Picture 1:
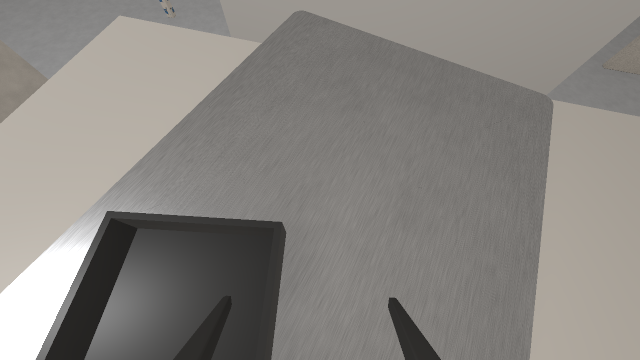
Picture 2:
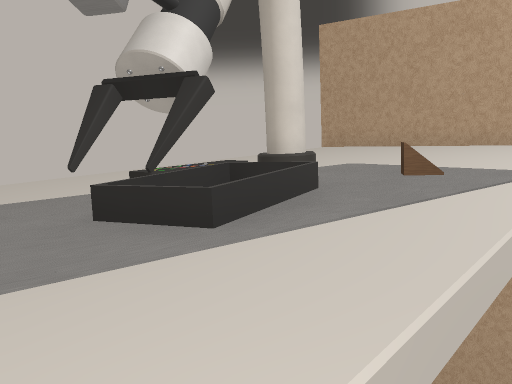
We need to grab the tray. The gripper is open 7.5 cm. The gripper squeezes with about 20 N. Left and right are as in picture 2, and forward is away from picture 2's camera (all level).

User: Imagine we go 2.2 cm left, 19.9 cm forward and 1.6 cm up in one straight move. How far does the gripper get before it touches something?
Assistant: All the way
